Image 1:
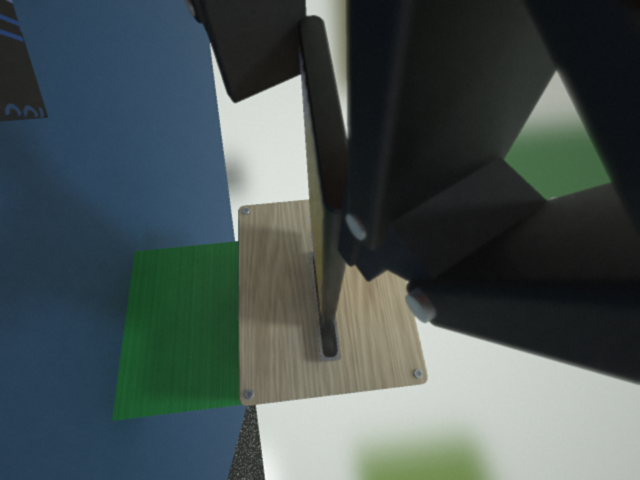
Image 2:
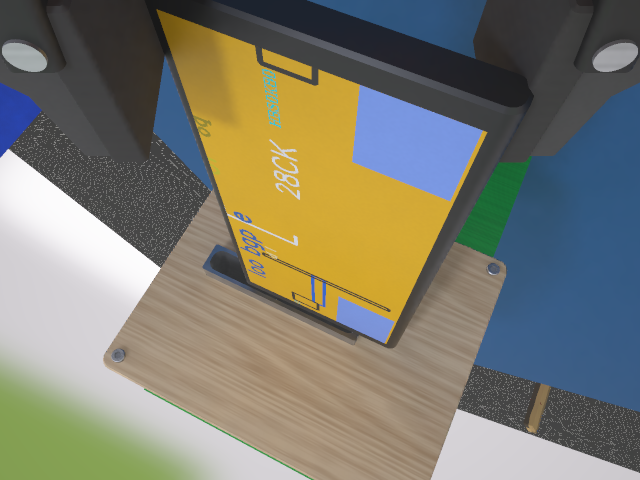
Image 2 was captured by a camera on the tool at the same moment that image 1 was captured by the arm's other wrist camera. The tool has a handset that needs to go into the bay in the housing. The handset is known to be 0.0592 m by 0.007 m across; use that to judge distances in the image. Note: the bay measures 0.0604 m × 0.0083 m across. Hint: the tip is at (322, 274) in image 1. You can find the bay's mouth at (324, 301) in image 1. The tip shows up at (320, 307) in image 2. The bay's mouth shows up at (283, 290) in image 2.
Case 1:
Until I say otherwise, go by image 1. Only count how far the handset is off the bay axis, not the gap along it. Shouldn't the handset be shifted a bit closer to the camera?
Yes
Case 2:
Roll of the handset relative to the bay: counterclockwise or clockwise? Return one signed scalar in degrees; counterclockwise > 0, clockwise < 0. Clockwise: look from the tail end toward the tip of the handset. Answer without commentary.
0.6
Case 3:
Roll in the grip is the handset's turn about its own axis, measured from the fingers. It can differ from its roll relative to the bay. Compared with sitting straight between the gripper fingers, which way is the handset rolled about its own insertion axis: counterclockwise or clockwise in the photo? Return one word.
clockwise
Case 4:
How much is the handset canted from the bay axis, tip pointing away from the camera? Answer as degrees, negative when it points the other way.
0.0
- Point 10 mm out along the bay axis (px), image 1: (324, 297)
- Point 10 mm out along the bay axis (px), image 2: (281, 281)
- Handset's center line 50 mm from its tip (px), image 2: (321, 252)
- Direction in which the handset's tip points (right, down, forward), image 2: [0.00, 0.41, 0.91]
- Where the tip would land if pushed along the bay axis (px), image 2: (320, 309)
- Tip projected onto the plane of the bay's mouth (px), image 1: (322, 275)
